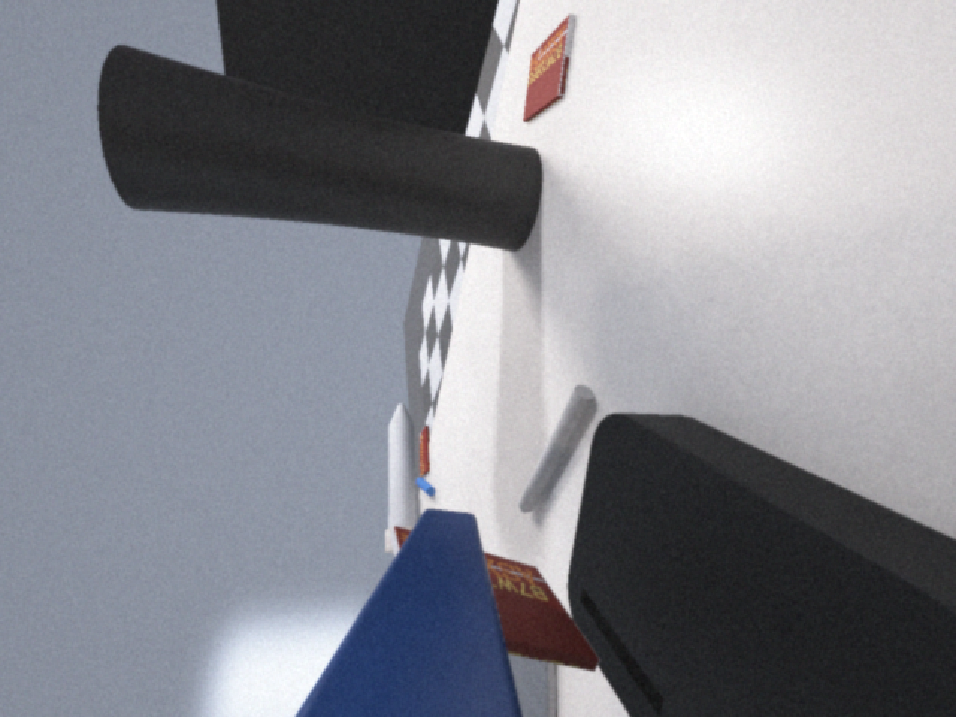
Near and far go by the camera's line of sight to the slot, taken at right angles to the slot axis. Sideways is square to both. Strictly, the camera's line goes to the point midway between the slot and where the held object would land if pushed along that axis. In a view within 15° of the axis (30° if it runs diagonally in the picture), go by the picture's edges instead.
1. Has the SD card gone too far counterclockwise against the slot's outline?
Yes
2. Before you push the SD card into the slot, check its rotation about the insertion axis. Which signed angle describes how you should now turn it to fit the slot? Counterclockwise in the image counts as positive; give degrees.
-2°
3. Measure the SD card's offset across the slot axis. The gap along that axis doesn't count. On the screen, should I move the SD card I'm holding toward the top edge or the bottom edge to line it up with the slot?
bottom
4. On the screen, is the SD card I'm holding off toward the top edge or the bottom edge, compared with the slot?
top
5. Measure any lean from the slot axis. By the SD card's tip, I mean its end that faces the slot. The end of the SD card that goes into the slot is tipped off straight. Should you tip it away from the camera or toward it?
toward
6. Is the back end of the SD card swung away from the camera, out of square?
No
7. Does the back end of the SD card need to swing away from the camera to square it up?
Yes
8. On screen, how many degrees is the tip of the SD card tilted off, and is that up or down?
14°, down
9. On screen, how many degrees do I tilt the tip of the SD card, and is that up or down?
14°, up
